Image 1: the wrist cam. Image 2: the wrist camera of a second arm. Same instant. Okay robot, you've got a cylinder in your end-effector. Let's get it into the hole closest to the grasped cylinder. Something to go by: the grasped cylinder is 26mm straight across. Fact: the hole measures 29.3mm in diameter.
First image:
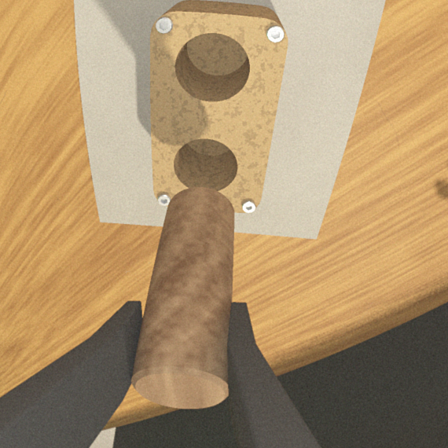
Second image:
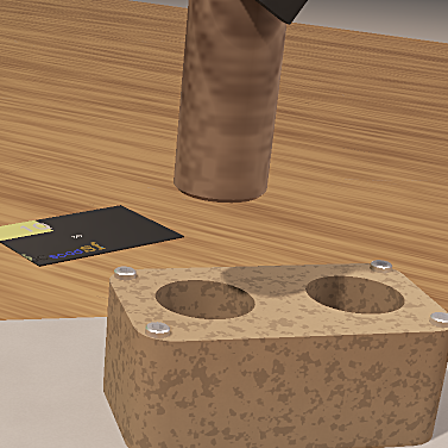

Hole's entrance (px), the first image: (205, 166)
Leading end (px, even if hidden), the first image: (201, 212)
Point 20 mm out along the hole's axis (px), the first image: (201, 192)
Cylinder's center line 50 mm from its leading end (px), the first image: (187, 322)
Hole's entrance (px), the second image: (205, 298)
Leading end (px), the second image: (219, 189)
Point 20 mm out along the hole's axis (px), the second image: (211, 234)
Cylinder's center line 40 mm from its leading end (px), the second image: (234, 43)
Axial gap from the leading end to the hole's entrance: 33.6 mm
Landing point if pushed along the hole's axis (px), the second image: (208, 300)
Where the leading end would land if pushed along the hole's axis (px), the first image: (207, 165)
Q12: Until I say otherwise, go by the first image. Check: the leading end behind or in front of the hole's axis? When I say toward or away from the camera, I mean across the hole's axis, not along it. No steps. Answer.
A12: In front
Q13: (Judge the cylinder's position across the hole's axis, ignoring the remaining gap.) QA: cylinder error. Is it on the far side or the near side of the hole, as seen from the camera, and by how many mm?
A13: Near side, 0.8 mm
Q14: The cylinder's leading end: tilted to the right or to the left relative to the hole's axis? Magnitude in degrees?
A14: 0°
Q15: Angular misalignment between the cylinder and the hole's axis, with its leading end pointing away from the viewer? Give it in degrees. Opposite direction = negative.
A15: 0
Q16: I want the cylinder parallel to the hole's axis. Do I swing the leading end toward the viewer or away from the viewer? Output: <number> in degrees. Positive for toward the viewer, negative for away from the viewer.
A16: 0
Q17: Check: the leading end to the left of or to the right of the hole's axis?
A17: Right
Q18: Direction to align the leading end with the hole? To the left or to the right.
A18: Left
